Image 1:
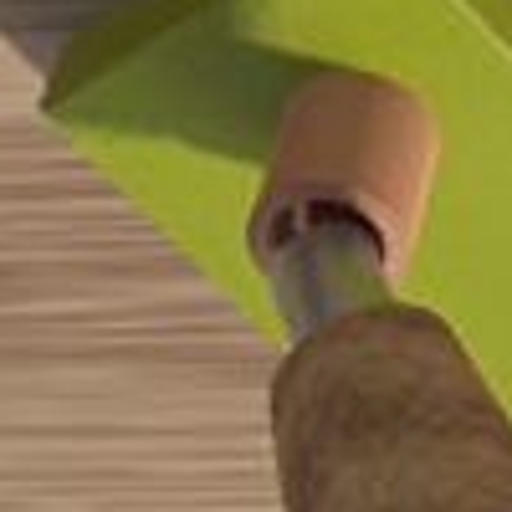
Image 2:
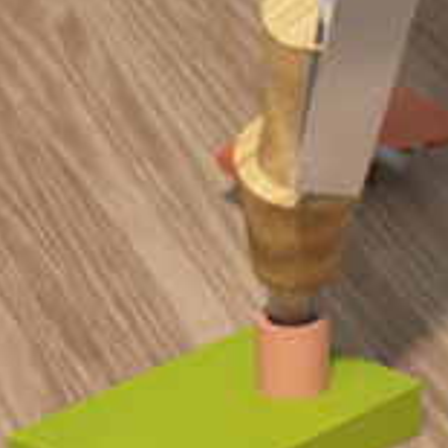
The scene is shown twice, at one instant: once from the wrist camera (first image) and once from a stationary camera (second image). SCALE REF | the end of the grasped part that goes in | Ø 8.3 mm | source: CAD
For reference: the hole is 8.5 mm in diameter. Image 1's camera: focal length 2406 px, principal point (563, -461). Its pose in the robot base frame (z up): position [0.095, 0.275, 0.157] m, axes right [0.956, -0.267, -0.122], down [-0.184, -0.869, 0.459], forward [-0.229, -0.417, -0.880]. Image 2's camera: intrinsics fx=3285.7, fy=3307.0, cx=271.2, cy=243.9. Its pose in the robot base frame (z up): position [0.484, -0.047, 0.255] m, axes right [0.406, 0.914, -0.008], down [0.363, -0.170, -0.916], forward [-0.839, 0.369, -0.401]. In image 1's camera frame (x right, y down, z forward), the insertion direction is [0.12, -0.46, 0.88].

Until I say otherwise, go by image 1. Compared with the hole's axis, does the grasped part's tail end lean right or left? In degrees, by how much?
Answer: Right, 27°
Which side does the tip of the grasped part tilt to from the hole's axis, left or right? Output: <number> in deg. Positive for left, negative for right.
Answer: 27
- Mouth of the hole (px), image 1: (327, 244)
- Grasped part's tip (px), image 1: (321, 263)
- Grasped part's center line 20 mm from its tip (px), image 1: (398, 469)
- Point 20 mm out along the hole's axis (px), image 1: (266, 454)
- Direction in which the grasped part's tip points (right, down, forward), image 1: [-0.35, -0.46, 0.82]
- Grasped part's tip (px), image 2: (291, 305)
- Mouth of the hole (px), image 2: (291, 315)
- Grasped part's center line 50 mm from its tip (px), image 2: (303, 106)
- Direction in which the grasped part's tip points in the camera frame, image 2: [-0.03, 0.63, 0.77]
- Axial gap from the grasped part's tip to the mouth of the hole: 2 mm
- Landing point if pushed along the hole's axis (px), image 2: (291, 315)
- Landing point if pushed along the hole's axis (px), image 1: (326, 244)
